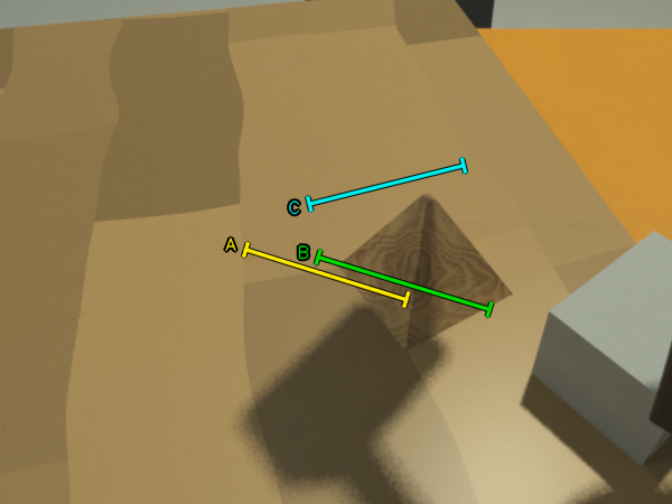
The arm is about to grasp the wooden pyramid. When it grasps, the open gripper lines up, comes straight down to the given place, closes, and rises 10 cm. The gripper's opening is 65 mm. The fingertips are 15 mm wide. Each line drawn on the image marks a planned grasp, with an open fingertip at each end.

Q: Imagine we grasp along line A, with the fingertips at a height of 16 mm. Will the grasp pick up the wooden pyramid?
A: No.
